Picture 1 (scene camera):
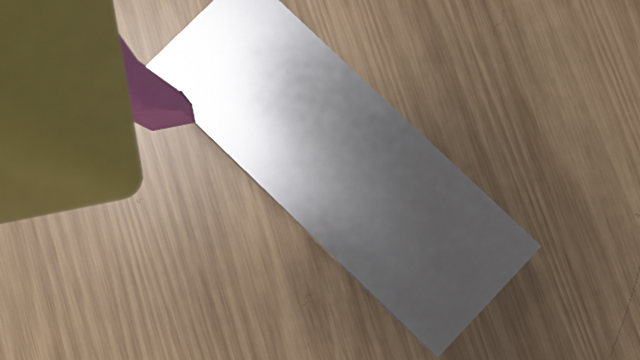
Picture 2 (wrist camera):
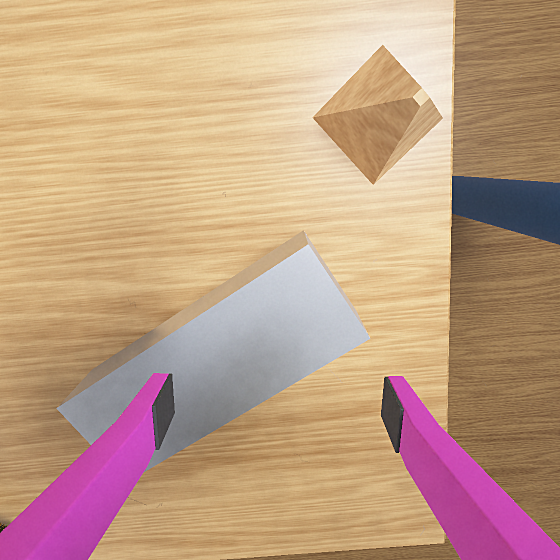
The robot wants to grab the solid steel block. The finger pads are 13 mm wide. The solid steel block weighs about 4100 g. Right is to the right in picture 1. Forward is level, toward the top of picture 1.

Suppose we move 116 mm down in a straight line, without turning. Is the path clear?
No.
